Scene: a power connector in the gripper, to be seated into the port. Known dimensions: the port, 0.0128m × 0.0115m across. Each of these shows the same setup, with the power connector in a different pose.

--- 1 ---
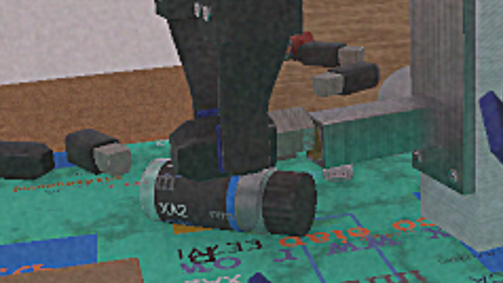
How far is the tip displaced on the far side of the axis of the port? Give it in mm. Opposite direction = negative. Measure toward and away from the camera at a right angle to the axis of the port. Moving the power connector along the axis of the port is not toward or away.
2.0

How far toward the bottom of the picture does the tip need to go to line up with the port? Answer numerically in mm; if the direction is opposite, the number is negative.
4.0

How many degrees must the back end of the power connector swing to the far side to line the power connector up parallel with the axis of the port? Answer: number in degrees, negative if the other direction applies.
-2
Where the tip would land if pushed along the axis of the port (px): (309, 129)

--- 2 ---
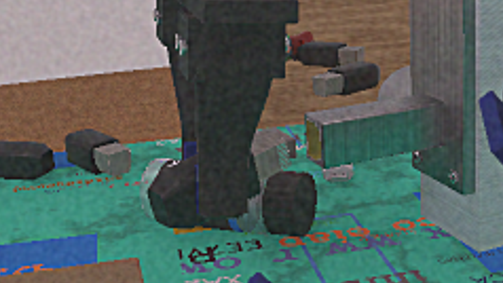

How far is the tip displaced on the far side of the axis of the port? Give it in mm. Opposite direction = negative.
-1.8

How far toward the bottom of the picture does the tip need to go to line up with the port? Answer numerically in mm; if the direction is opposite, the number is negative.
-0.8

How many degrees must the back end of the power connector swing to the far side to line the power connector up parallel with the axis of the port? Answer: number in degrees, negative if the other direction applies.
11
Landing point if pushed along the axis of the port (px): (316, 143)

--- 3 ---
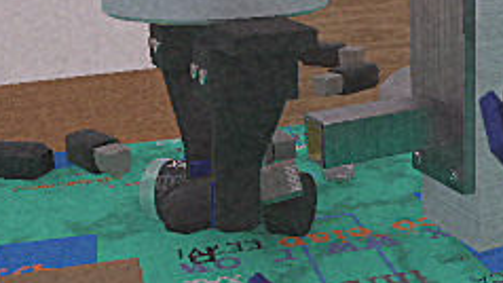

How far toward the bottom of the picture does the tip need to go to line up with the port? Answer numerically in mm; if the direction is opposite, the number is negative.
-10.5

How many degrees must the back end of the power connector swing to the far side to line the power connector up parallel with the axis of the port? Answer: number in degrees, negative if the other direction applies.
-17
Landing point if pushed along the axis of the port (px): (319, 172)

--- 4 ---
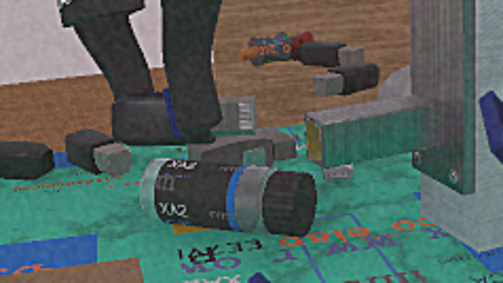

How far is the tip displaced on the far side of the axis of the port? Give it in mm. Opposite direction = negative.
-2.6

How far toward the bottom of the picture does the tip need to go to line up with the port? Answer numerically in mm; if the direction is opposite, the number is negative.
11.4

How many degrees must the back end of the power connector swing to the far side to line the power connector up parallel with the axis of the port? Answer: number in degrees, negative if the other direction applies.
-26
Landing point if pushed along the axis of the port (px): (310, 106)

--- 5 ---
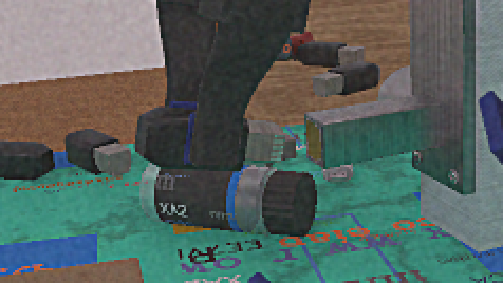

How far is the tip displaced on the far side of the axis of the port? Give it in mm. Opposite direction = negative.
-0.8

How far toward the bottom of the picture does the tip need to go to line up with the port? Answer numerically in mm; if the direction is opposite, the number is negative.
1.3

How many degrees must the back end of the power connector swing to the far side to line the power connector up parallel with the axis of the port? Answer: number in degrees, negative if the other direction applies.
8
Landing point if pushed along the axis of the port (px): (313, 137)

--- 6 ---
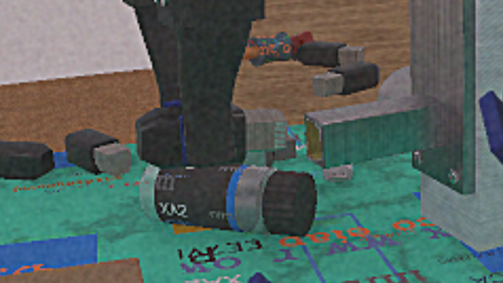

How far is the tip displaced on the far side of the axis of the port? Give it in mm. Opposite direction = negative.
-5.0

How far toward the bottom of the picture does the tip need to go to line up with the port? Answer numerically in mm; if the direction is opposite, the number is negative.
5.2

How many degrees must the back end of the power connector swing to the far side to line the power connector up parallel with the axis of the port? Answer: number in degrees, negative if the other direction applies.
-1
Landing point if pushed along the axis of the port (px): (316, 124)

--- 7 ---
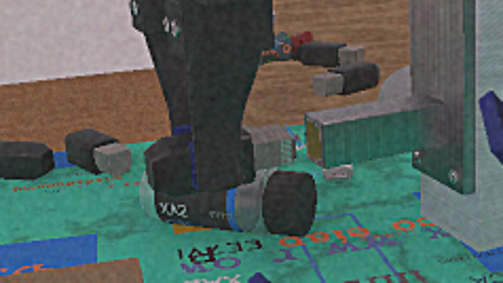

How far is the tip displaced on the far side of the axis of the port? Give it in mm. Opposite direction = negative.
0.0

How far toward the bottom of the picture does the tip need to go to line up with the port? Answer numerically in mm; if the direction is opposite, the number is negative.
0.0

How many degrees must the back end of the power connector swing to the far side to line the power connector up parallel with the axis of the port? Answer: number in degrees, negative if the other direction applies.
0
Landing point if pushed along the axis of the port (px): (313, 141)

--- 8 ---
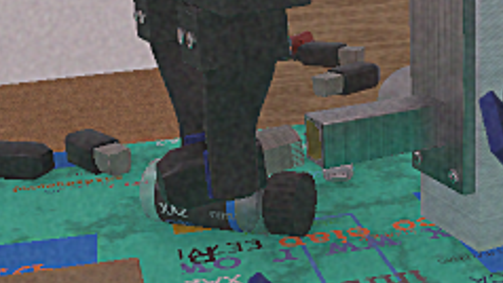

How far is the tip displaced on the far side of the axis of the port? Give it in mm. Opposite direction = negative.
-2.4

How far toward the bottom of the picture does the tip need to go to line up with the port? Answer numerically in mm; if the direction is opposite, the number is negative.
-0.8

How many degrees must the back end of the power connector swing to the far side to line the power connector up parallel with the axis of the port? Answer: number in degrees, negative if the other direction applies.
-2
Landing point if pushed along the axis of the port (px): (316, 143)
